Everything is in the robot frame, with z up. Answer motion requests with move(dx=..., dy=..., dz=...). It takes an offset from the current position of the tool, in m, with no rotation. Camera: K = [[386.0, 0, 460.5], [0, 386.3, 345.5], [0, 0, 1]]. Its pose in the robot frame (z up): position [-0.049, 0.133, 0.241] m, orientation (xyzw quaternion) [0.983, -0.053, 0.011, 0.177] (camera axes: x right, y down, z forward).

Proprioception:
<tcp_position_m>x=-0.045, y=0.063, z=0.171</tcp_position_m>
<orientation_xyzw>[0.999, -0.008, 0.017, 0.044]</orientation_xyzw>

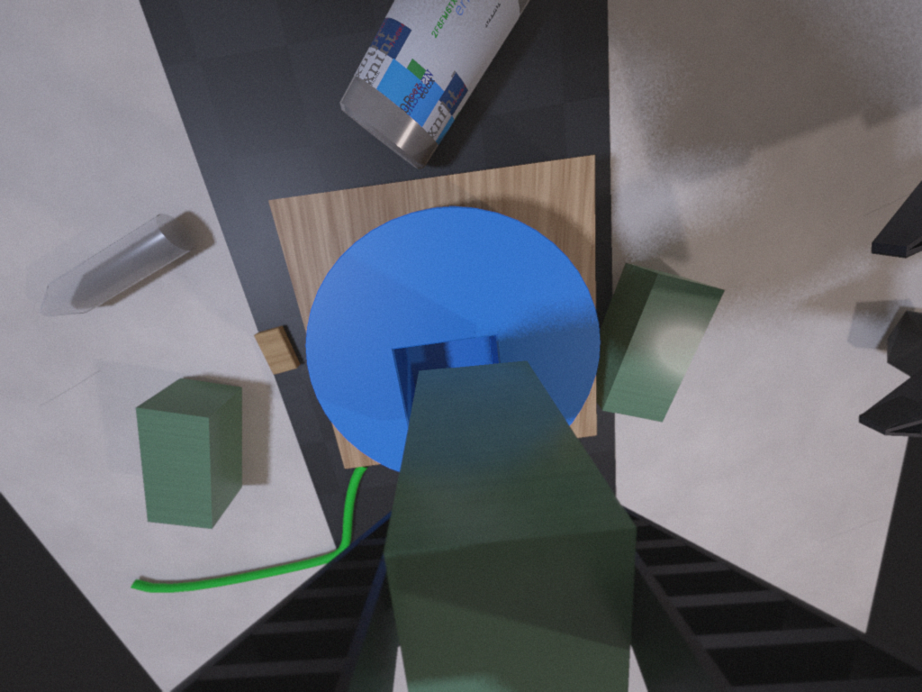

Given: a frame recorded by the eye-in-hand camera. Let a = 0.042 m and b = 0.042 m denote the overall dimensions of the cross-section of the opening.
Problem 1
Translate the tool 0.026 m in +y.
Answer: move(dx=0.000, dy=0.026, dz=0.000)
